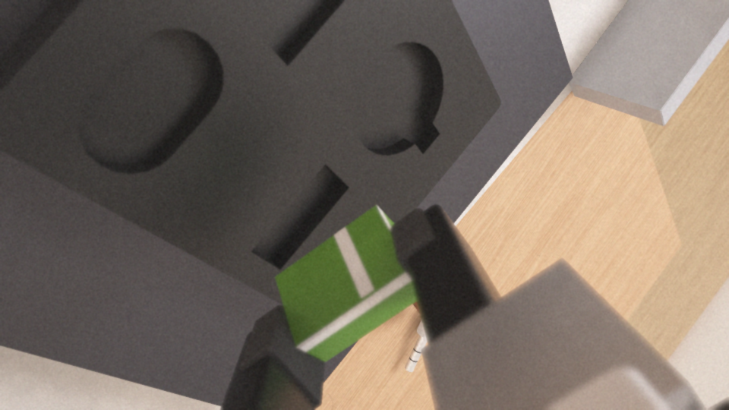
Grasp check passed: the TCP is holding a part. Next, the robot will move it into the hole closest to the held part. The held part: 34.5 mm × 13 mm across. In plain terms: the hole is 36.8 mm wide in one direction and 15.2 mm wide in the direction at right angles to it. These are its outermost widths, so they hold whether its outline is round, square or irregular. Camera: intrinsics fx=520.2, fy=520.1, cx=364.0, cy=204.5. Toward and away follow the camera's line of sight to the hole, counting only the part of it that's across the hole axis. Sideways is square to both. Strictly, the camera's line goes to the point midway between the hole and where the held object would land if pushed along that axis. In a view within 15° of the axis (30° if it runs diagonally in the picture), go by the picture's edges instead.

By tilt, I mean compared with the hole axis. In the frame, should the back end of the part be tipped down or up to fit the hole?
up
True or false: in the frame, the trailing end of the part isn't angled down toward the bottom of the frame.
False
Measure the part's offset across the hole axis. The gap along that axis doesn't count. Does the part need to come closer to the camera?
No.
